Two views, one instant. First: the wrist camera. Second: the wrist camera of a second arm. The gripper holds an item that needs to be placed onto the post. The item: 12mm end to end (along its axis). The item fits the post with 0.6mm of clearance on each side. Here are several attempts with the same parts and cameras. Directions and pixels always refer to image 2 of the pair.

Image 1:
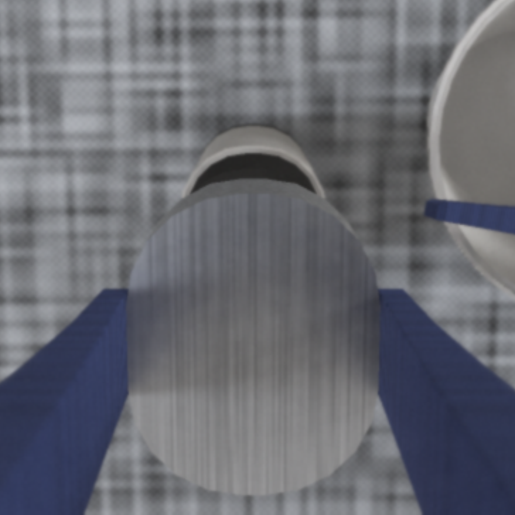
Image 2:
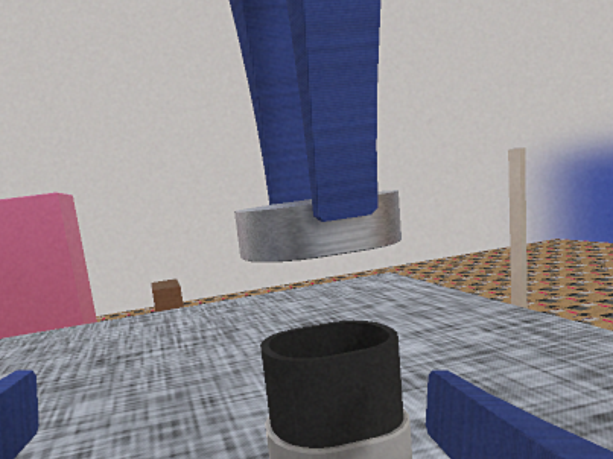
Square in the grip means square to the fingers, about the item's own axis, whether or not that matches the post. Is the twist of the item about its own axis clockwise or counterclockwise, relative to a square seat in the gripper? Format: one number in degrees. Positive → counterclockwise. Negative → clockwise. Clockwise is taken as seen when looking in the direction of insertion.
0
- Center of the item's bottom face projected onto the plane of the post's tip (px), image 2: (327, 338)
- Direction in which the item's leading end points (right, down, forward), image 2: [0.13, 0.97, 0.19]

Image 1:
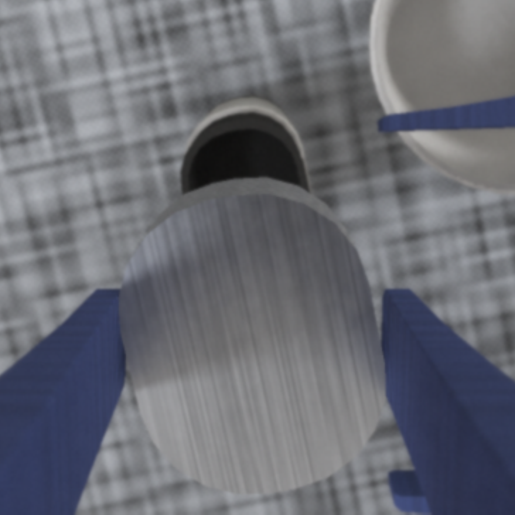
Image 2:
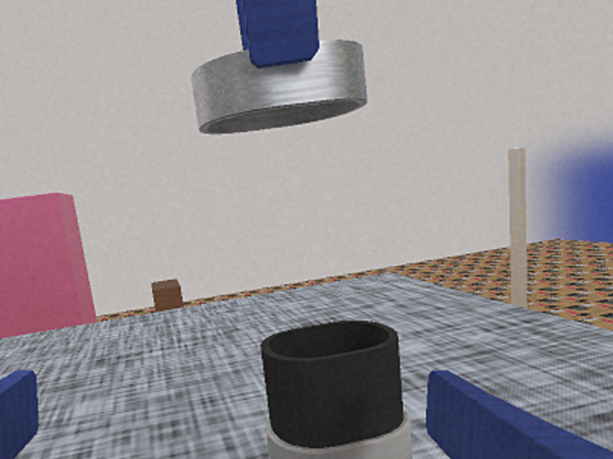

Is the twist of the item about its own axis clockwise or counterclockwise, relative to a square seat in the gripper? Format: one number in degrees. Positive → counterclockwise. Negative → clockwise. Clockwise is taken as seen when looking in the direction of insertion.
12
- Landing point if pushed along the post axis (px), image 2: (305, 342)
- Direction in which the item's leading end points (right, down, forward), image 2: [0.15, 0.97, 0.18]

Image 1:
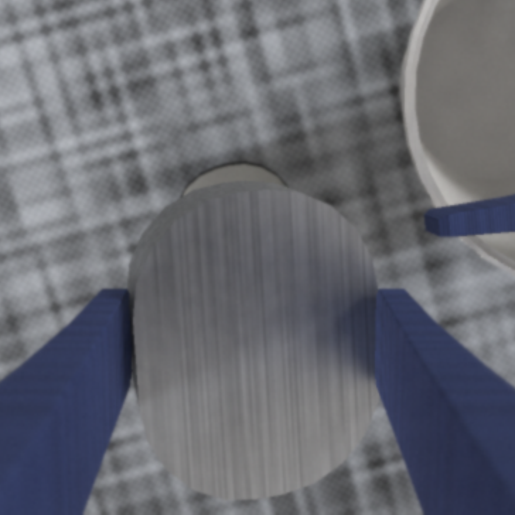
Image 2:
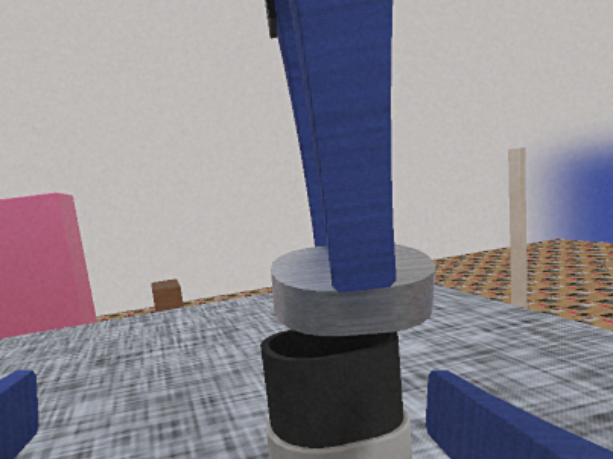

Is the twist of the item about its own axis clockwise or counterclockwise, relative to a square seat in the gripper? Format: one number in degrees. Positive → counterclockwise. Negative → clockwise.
3
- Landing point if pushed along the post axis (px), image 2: (352, 333)
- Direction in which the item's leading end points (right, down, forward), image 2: [0.10, 0.92, 0.38]

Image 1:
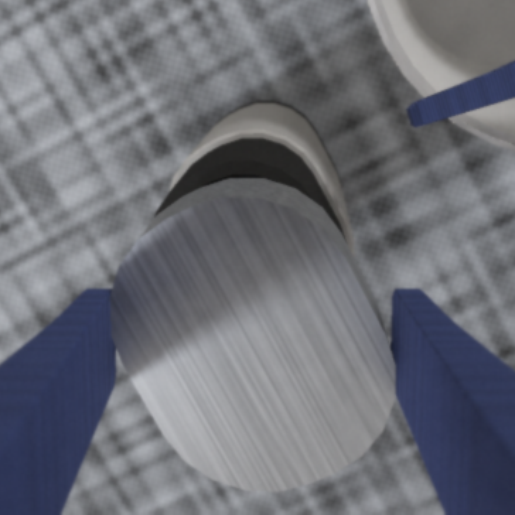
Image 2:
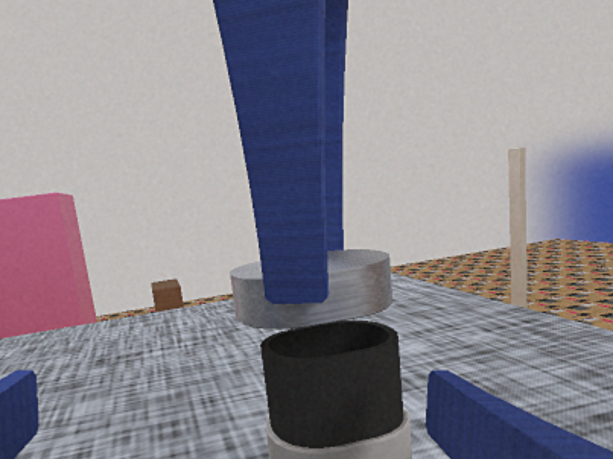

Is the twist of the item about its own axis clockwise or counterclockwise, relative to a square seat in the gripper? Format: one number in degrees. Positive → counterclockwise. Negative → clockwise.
28
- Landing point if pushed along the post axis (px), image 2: (315, 340)
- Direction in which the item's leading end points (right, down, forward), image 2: [0.13, 0.97, 0.19]

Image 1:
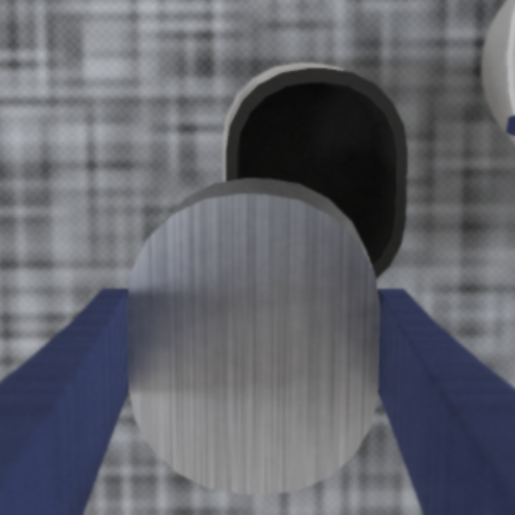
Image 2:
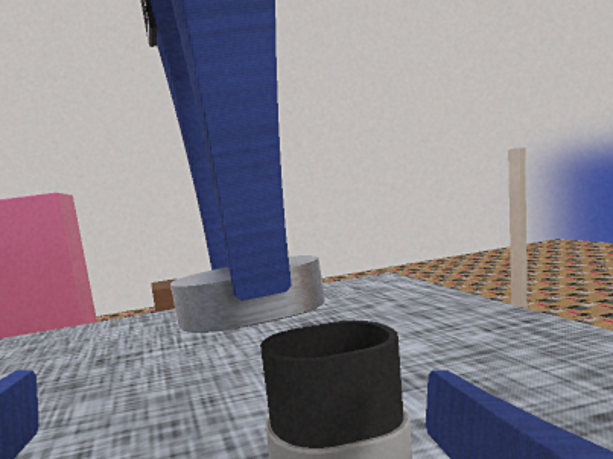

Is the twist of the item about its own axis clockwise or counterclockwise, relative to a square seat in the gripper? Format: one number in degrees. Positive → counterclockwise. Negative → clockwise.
0
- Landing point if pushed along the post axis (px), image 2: (254, 341)
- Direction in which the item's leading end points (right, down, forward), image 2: [0.18, 0.97, 0.14]

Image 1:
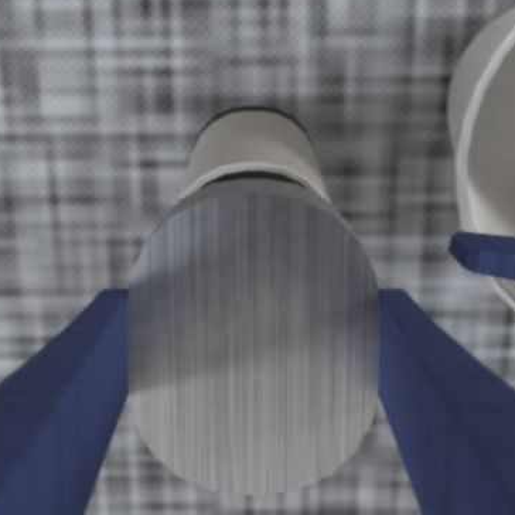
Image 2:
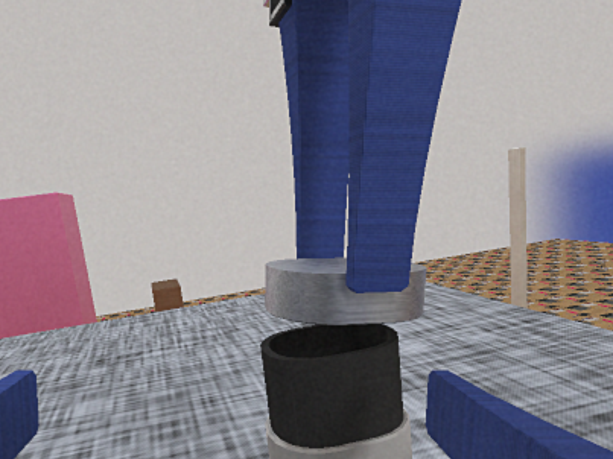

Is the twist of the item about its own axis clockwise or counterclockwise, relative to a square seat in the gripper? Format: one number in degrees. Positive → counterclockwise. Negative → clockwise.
0
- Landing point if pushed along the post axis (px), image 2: (344, 335)
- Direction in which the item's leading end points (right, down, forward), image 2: [0.00, 0.99, 0.16]
